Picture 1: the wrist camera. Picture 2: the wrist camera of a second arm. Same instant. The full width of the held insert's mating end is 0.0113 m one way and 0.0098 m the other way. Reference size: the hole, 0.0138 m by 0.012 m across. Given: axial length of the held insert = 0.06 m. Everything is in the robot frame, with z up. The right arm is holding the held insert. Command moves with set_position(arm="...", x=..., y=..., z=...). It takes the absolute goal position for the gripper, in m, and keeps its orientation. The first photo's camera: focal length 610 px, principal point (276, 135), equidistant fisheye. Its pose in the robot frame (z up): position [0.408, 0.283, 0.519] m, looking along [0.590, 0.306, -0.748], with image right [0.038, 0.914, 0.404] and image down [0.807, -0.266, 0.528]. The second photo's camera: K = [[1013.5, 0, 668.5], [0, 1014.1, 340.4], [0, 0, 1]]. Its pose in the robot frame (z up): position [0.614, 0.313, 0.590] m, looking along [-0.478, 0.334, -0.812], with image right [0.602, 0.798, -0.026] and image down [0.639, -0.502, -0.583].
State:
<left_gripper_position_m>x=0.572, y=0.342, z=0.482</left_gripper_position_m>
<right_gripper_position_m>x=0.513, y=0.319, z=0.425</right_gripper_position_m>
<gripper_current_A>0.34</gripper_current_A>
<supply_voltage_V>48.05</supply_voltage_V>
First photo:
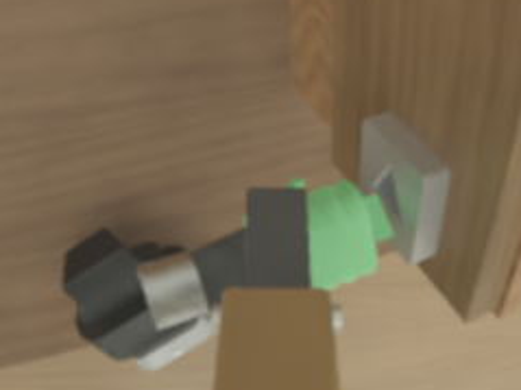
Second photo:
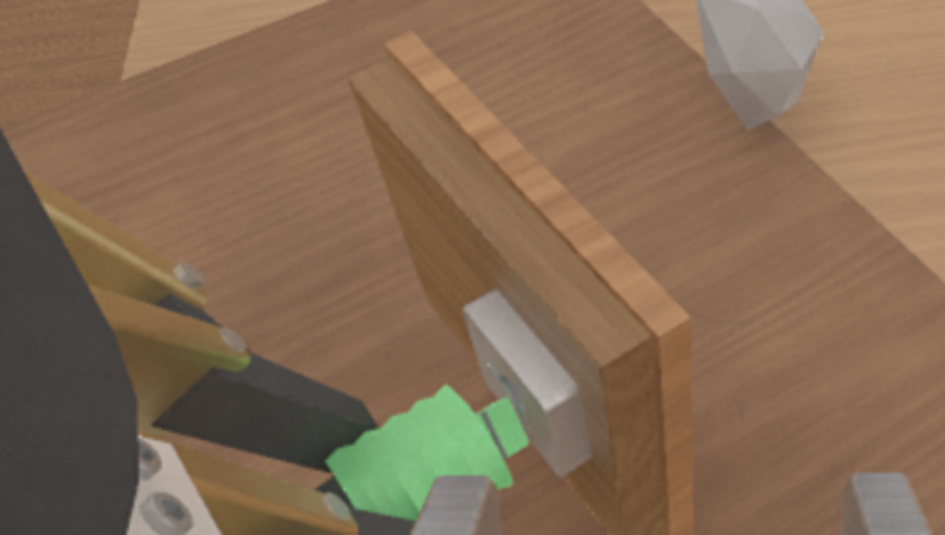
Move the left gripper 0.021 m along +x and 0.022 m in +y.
set_position(arm="left", x=0.593, y=0.364, z=0.482)
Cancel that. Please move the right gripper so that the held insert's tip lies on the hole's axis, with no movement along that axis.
set_position(arm="right", x=0.508, y=0.319, z=0.423)
